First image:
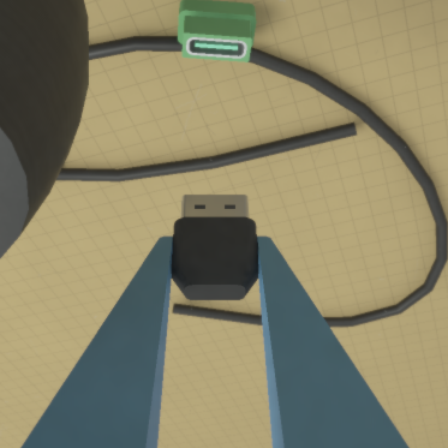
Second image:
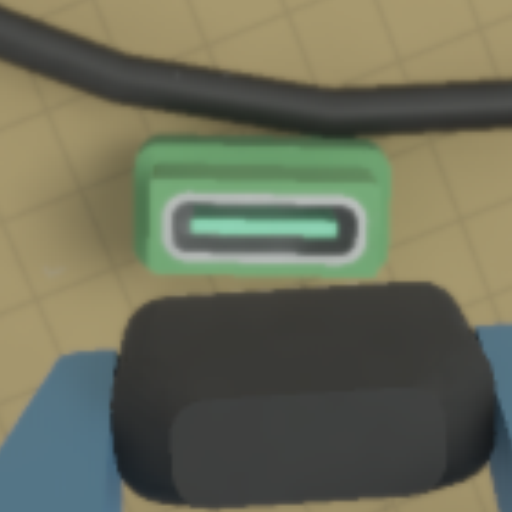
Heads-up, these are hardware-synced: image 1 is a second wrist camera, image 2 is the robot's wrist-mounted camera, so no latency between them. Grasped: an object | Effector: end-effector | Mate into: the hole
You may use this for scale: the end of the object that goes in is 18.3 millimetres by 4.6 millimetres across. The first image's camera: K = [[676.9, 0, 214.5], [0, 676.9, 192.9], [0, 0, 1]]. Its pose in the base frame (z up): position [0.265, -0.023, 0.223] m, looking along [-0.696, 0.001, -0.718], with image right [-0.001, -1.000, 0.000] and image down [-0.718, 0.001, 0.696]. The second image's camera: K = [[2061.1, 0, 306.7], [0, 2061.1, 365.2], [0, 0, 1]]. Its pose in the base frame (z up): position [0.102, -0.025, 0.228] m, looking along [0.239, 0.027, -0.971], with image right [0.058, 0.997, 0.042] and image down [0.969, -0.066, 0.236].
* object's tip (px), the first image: (214, 199)
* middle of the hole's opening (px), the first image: (216, 47)
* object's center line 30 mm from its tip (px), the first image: (214, 285)
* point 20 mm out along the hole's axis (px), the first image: (216, 81)
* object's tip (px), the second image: (289, 319)
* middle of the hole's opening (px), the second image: (264, 228)
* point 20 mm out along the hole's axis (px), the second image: (269, 265)
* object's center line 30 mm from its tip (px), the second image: (307, 437)
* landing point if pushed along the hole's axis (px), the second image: (266, 174)
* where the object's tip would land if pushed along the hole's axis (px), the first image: (214, 61)
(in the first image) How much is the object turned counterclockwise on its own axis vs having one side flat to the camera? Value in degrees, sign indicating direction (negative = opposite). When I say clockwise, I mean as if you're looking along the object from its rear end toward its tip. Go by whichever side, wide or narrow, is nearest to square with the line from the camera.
0
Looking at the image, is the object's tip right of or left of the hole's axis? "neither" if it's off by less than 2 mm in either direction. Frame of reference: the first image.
neither
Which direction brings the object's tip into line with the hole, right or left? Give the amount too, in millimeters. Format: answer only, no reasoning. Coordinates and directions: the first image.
right, 0.6 mm
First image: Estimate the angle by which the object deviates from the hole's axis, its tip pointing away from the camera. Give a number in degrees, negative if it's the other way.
0
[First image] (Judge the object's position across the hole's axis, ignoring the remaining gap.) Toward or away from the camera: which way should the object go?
Toward the camera
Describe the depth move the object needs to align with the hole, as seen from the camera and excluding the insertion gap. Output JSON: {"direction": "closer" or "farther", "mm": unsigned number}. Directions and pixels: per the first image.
{"direction": "closer", "mm": 5.6}
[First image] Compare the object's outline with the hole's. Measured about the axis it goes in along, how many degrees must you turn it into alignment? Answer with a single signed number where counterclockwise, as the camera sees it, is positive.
-5 degrees
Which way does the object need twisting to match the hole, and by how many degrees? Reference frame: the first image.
Clockwise, 5°
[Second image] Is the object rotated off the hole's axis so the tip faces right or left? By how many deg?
0°
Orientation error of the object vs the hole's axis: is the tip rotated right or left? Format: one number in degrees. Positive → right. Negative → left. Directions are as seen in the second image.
0
